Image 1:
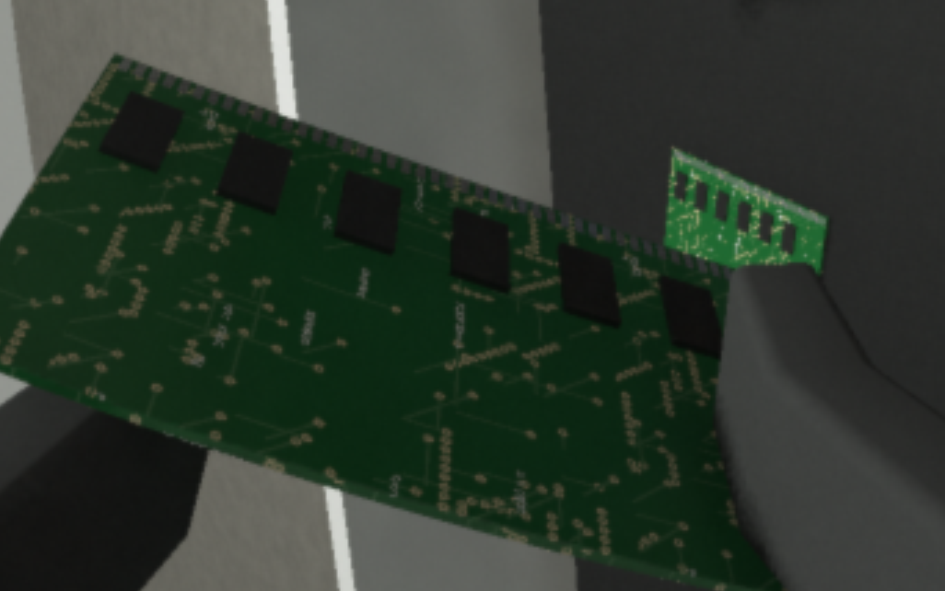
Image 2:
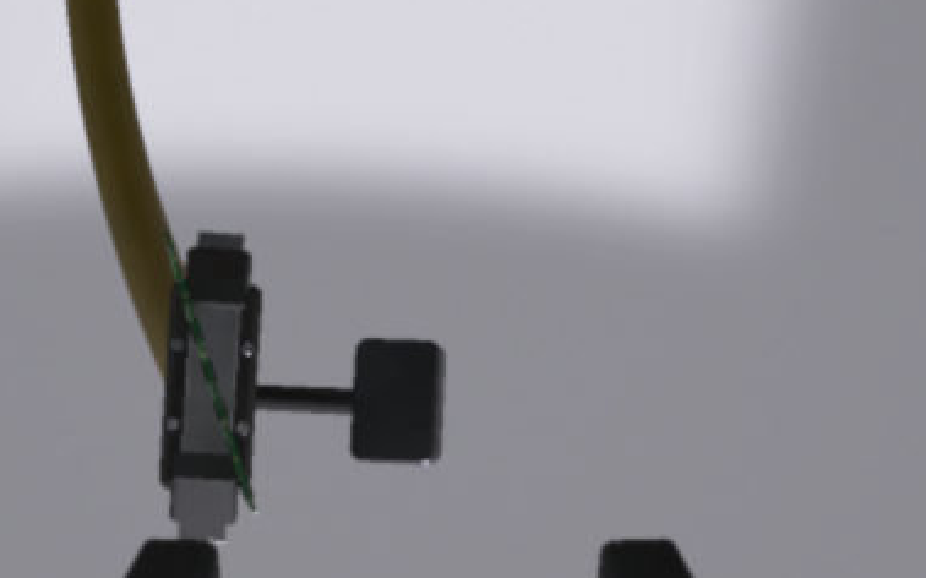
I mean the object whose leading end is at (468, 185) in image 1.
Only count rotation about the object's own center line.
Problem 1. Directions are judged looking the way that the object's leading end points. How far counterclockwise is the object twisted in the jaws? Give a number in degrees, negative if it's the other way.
-21
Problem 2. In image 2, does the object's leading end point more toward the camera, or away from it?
toward
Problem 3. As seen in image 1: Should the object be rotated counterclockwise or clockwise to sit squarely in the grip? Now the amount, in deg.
counterclockwise, 21°
